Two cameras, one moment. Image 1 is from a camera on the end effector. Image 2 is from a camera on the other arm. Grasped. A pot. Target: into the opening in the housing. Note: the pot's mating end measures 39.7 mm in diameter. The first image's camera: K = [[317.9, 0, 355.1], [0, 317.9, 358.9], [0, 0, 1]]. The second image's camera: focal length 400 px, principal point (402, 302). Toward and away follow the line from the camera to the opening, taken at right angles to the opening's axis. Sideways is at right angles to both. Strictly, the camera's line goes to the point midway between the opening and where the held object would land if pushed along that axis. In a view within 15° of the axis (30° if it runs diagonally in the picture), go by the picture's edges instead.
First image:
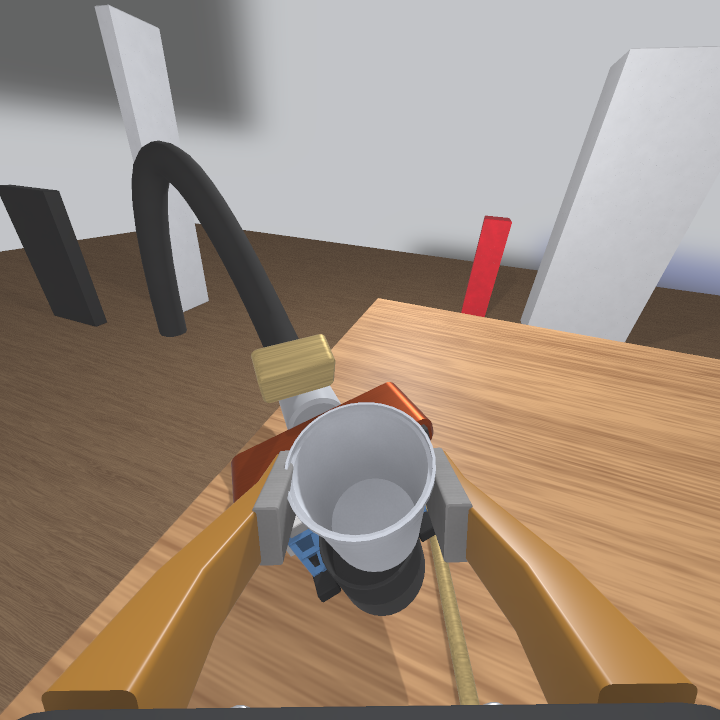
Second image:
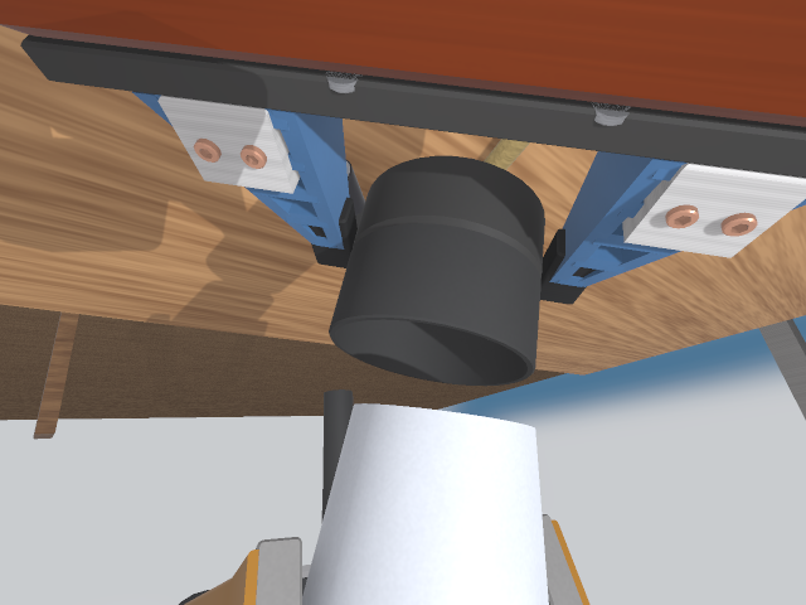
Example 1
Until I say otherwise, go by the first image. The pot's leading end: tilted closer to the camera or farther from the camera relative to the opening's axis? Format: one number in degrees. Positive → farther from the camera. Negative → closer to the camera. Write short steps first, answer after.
Leading end at (374, 519)
30 mm back along its center line: (365, 485)
If it were straight, that would be at (358, 483)
The difference has a component of 5.4 px closer to the camera
At about 2.34 px/mm, that's 5.4 / 2.34 = 2.3 mm
Its back end leans asin(2.3 / 30) = 4° that way, so its leading end points farther from the camera
Answer: 4
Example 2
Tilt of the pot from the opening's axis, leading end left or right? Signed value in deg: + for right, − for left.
-4
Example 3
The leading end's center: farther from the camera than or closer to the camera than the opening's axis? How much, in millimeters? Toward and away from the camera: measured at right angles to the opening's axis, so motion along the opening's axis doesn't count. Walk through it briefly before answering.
The first image: leading end at (374, 519), opening at (366, 530)
The second image: leading end at (442, 417), opening at (428, 357)
Let g be the gap along the axis, d the offset away from the first image's camera, and s the offset to the right in the first image
s ≈ 5.3 mm
In the first image it looks 2.1 mm out along the axis: 0.45 g + 0.89 d - 0.03 s = 2.1
In the second image it looks 12.5 mm out along the axis: 0.96 g - 0.27 d = 12.5
Solving: g = 12.0 mm, d = -3.5 mm
Answer: closer, 3.5 mm
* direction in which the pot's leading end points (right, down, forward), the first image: [0.15, 0.75, 0.64]
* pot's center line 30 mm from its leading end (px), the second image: (427, 573)
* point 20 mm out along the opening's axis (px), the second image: (412, 449)
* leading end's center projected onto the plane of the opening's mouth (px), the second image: (449, 366)
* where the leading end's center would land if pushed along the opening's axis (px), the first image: (379, 531)
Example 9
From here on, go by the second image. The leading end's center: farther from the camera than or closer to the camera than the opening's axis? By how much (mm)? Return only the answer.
farther, 3.6 mm
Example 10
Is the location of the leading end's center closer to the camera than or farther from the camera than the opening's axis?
farther
